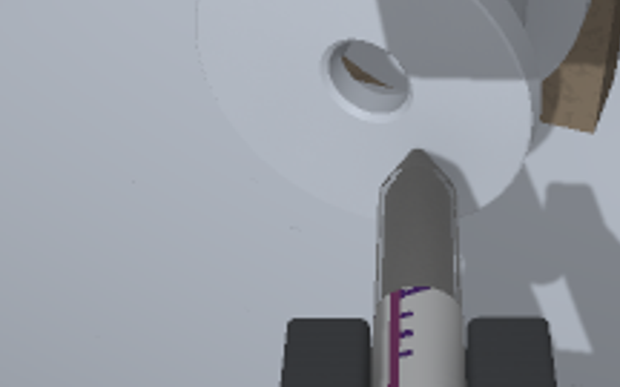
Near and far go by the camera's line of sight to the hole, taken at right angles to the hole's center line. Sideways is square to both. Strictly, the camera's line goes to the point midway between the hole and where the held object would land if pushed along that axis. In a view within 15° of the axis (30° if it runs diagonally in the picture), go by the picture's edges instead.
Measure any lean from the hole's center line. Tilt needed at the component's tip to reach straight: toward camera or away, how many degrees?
Toward, 15°
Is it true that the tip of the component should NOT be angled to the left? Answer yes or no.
yes
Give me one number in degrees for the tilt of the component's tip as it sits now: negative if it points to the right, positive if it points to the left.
+15°
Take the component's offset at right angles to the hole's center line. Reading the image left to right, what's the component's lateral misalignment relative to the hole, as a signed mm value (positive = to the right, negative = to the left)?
+11.9 mm
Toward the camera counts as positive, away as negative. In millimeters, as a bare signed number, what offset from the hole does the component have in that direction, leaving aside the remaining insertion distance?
-7.1
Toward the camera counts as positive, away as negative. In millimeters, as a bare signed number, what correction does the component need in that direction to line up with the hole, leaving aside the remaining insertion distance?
7.1
